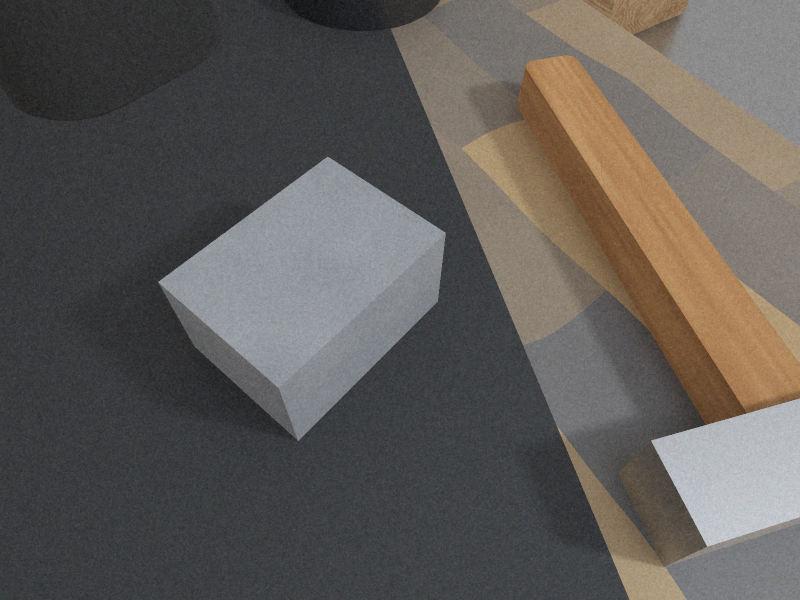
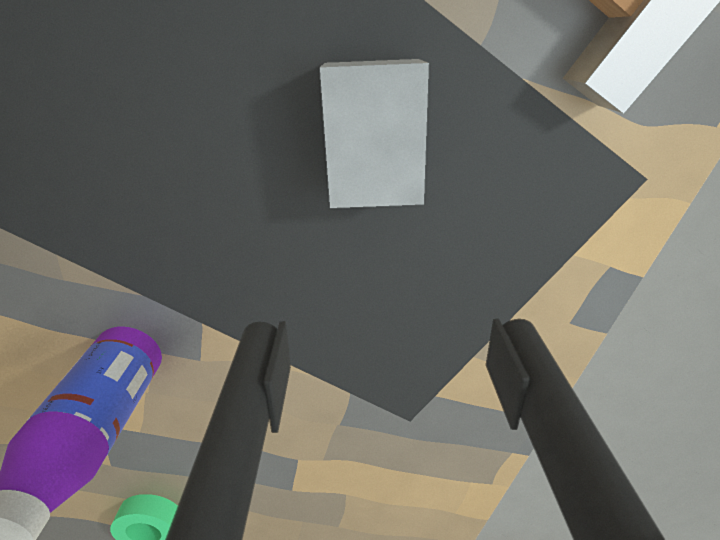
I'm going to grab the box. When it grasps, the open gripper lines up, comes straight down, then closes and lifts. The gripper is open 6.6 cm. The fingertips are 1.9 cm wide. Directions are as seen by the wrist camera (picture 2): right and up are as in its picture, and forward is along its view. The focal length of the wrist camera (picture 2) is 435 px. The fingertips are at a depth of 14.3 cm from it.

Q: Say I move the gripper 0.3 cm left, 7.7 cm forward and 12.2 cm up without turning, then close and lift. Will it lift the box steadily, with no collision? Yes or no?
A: Yes
